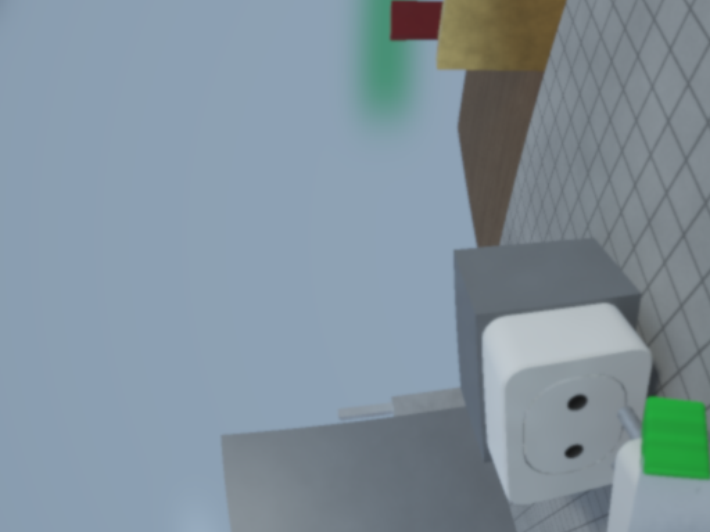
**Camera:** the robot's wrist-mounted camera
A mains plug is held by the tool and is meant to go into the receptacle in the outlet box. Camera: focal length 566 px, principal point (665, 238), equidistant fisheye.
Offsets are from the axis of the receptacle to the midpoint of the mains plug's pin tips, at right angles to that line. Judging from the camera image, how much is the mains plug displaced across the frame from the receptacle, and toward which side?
9.3 mm toward the right
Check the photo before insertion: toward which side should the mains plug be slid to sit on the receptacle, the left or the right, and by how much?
The left, 9.3 mm
